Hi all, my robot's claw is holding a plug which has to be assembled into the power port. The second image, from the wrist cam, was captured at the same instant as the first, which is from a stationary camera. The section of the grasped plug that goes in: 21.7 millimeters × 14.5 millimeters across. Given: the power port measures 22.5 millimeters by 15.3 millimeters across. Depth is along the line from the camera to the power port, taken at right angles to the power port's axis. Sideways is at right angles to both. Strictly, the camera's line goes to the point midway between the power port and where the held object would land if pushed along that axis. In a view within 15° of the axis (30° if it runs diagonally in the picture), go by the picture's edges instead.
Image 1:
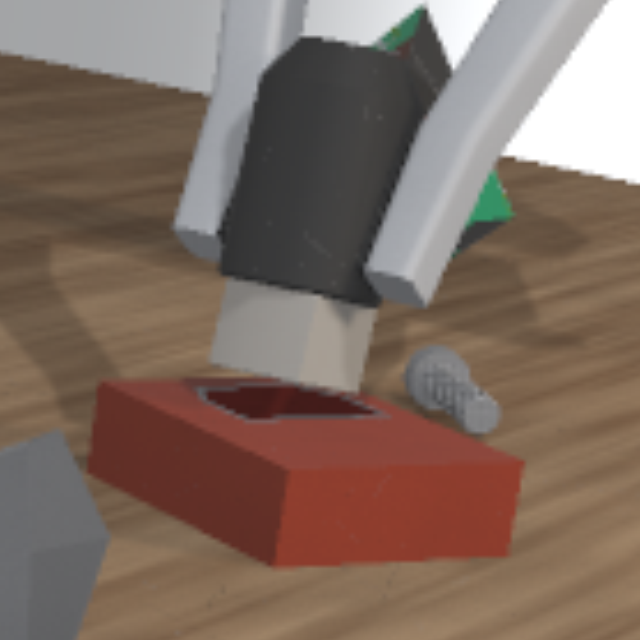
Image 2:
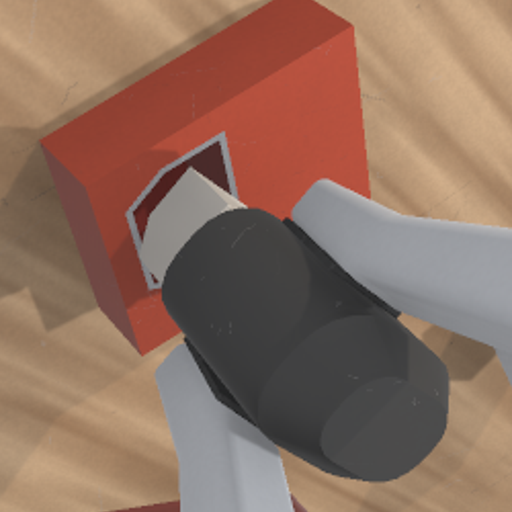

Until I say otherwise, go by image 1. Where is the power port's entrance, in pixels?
[282, 402]
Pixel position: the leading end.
[279, 378]
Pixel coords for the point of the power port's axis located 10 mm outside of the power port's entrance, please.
[293, 330]
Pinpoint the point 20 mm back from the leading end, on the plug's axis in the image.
[312, 232]
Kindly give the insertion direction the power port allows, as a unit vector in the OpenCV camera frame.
[-0.11, 0.95, 0.30]
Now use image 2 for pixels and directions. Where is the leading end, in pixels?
[206, 240]
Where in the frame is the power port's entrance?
[187, 222]
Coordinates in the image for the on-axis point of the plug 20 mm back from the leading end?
[275, 314]
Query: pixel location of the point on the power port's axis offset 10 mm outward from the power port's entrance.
[228, 260]
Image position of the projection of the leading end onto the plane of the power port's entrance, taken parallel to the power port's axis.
[192, 227]
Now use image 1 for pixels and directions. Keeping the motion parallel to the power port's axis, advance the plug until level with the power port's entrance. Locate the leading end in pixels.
[275, 403]
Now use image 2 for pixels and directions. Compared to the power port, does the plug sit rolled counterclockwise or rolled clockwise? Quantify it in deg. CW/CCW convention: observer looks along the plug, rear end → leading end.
29° counterclockwise
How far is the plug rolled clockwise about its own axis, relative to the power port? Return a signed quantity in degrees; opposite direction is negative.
-29
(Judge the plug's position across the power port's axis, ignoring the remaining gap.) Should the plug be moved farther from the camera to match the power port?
No
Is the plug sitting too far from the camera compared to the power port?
Yes
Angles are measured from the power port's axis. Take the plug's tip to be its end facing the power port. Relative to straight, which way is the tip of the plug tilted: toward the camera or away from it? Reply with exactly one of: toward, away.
away
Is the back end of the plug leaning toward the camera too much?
Yes
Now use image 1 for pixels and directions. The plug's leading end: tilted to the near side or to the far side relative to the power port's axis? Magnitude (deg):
11° to the near side
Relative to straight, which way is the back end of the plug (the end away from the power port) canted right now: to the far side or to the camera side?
Far side
